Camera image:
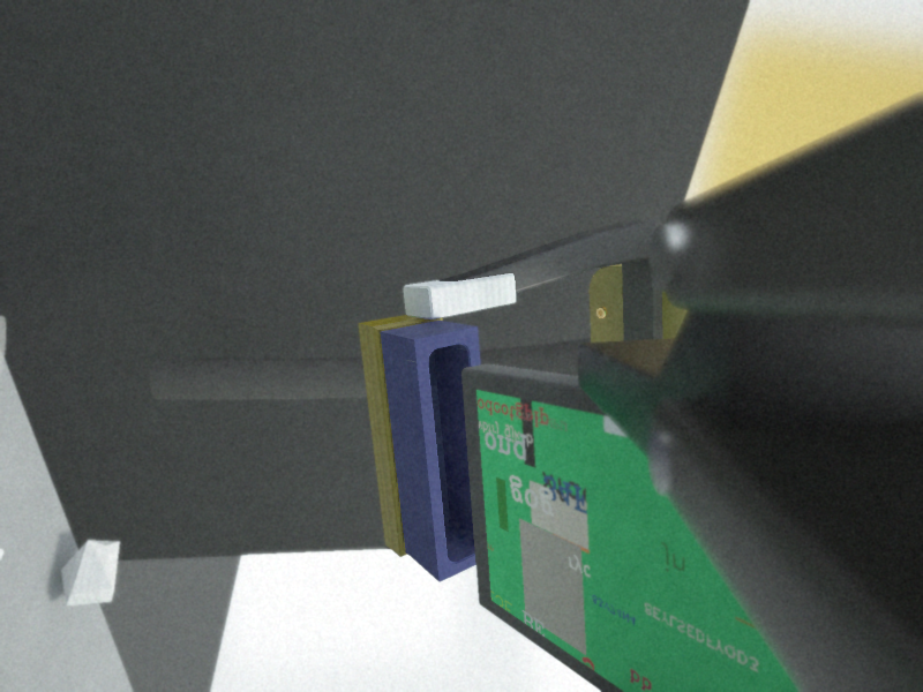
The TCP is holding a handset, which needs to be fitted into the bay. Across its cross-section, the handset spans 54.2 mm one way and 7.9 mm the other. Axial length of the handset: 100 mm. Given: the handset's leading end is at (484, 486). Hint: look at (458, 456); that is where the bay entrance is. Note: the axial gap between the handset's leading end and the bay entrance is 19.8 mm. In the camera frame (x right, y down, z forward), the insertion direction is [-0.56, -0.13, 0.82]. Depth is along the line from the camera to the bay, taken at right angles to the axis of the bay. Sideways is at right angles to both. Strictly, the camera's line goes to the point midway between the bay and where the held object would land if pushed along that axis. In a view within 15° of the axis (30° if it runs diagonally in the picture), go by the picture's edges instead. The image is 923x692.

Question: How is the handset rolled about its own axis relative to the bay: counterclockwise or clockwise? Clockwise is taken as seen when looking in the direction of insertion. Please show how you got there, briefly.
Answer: Across its tip, its midline runs from (475, 365) to (492, 600)
Matched to the bay, that would run from (470, 366) to (497, 597)
So it's rolled about 3° clockwise
Final answer: Clockwise
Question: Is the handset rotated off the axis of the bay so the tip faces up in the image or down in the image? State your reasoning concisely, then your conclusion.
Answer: Tip at (484, 486)
50 mm back along its center line: (690, 574)
If it were straight, that would be at (684, 598)
The difference has a component of 23.5 px up in the image
At about 6.88 px/mm, that's 23.5 / 6.88 = 3.4 mm
Its tail end leans asin(3.4 / 50) = 4° that way, so its tip points down in the image
Final answer: Down
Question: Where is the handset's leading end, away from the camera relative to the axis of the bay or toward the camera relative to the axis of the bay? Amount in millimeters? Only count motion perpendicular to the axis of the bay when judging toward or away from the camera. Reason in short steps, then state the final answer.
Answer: Tip at (484, 486), bay at (458, 456)
Gap along the axis ≈ 19.8 mm
Pushed straight in, it lands at (437, 459)
Its miss has a component of 17.1 px toward the camera
Scale that way ≈ 3.12 px/mm
Offset = 17.1 / 3.12 = 5.5 mm
Final answer: 5.5 mm toward
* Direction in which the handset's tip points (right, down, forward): [-0.58, -0.06, 0.81]
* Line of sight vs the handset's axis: 42°
